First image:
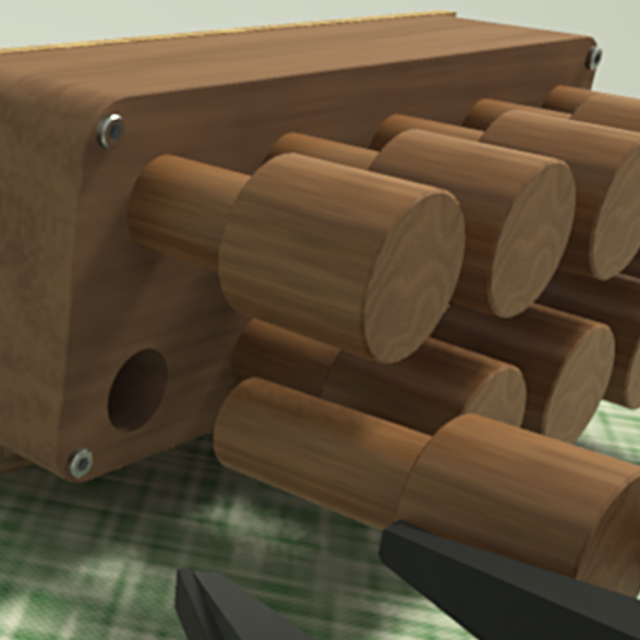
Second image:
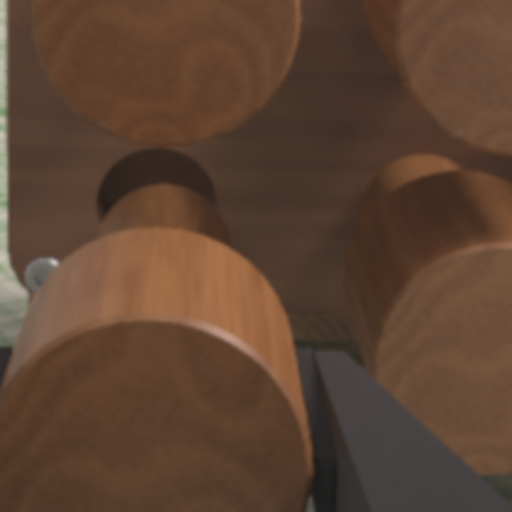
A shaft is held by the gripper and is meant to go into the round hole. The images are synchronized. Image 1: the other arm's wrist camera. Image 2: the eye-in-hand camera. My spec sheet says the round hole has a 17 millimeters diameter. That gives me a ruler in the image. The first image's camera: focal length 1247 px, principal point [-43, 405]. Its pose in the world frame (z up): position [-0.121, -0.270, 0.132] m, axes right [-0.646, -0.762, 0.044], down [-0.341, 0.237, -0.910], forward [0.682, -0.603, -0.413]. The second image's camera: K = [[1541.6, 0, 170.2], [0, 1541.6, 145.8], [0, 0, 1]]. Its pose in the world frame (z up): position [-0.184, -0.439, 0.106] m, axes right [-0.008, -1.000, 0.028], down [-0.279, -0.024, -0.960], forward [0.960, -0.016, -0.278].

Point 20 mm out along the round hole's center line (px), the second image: [156, 255]
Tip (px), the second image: [164, 249]
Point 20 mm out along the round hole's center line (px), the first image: [221, 427]
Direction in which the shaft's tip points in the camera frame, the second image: [0.02, -0.21, 0.98]
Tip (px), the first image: [244, 423]
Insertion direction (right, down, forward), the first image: [-0.65, -0.34, 0.68]
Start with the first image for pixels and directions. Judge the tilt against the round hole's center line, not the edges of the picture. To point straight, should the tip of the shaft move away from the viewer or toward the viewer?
toward
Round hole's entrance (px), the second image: [156, 205]
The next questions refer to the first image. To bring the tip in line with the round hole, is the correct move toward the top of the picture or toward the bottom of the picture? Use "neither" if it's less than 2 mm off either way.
Down
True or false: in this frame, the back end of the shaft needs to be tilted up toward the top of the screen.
False
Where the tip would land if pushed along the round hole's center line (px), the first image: [142, 378]
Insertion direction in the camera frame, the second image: [-0.01, -0.28, 0.96]
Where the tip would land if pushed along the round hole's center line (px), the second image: [163, 190]
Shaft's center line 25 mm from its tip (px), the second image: [159, 314]
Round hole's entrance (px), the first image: [138, 390]
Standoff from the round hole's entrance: 24 mm
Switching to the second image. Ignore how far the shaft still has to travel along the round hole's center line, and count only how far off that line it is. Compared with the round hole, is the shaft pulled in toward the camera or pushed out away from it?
Pulled in
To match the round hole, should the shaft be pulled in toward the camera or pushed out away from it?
Pushed out
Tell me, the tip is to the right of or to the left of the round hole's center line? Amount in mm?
1 mm right
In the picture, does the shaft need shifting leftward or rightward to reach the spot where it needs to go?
It needs shifting leftward.
